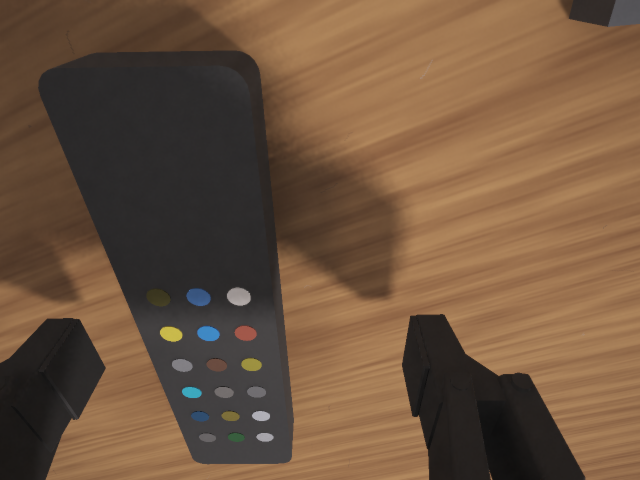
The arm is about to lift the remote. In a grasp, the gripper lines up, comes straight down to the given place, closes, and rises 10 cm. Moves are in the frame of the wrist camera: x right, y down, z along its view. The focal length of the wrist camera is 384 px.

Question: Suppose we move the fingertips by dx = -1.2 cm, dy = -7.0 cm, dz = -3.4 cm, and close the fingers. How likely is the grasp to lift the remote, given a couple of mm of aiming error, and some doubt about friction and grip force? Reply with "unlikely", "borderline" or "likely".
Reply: likely

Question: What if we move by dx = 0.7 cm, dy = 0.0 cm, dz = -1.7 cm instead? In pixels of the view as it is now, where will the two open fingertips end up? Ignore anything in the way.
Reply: (81, 361) and (443, 357)
